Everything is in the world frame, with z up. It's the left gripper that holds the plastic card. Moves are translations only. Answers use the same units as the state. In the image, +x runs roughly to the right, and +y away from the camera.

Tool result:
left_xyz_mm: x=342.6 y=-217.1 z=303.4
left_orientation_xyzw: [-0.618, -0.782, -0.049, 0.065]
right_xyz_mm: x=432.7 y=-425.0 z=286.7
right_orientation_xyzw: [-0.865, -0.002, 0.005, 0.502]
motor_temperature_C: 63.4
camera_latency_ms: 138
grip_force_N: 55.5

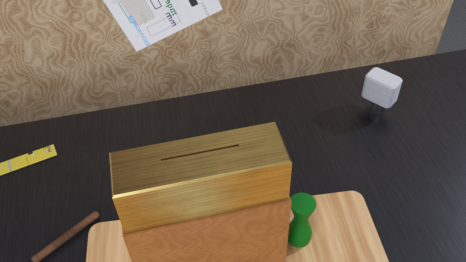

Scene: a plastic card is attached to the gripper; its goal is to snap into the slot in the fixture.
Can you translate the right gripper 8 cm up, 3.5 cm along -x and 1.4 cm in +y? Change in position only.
x=-35.0 y=14.0 z=80.0
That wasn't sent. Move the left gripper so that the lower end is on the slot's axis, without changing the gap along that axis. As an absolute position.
x=347.8 y=-226.7 z=303.4
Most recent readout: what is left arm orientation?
[-0.618, -0.782, -0.049, 0.065]
